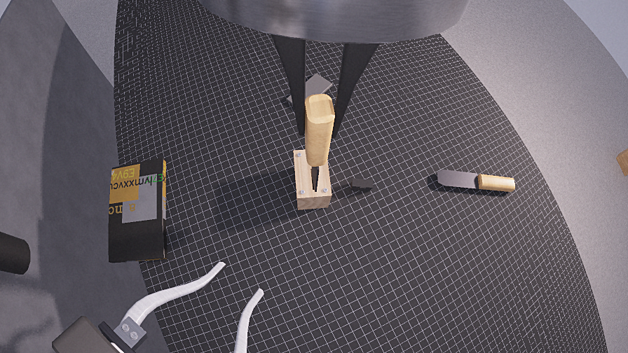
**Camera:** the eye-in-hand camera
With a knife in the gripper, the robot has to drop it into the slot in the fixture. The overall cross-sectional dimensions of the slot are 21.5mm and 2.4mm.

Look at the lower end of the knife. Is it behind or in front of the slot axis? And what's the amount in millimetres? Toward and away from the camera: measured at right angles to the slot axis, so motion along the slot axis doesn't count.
In front, 11.6 mm

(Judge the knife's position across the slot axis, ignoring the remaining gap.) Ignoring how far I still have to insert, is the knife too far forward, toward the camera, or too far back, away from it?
It's too far forward.

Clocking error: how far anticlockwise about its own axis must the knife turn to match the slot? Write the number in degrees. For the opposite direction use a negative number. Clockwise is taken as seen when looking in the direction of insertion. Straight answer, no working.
-3

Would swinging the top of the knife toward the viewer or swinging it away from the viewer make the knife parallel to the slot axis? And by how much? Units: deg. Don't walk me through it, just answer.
Away, 1°

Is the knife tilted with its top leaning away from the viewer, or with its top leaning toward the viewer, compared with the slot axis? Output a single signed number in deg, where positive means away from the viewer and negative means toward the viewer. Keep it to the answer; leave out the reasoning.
-1

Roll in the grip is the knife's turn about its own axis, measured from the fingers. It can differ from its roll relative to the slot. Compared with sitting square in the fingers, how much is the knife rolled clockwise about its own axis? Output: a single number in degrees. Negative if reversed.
-13
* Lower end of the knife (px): x=313, y=183
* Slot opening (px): x=312, y=179
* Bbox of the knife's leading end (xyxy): [312, 176, 315, 190]
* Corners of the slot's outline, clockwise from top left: x=310, y=168, x=313, y=168, x=315, y=189, x=312, y=189
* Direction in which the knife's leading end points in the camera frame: [-0.03, 0.35, 0.94]

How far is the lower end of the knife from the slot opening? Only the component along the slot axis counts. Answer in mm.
Unclear at this size: probably 6 to 34 mm. A closer look would help.
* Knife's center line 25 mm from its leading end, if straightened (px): x=314, y=172
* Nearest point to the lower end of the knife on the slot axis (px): x=313, y=170
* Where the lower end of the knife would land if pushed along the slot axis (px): x=312, y=190
